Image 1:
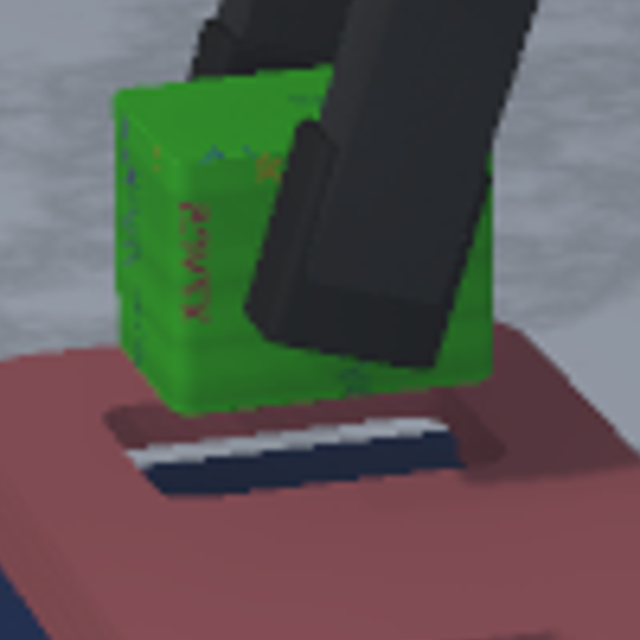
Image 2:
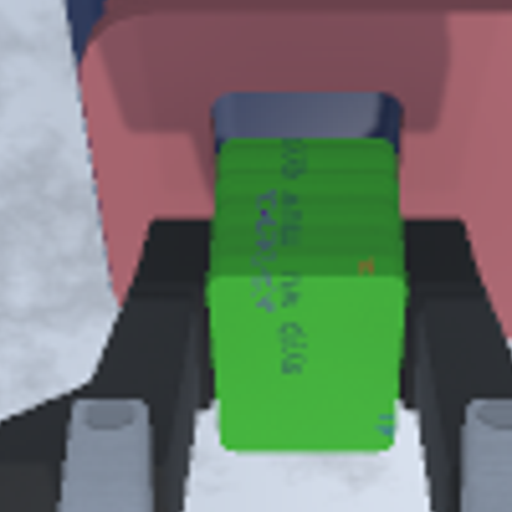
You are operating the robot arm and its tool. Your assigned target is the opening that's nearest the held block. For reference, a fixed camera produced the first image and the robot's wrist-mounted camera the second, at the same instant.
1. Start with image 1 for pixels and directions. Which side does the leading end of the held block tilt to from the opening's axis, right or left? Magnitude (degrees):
0.0°
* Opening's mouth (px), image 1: [303, 434]
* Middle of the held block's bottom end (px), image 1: [303, 358]
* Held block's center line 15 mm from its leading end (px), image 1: [302, 206]
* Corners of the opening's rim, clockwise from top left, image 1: [93, 408], [436, 369], [518, 461], [164, 502]
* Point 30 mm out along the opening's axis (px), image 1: [301, 130]
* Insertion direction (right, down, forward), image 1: [0.03, 0.92, 0.40]
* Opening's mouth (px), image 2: [307, 195]
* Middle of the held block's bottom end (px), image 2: [307, 232]
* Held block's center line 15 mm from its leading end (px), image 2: [307, 312]
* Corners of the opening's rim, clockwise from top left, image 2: [208, 91], [405, 91], [392, 284], [222, 284]
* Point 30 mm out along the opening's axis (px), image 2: [307, 357]
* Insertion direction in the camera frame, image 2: [0.00, -0.70, 0.71]
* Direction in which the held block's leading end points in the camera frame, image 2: [0.00, -0.70, 0.71]
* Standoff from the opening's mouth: 7.6 mm
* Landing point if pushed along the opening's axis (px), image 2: [307, 195]
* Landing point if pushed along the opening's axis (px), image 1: [303, 434]
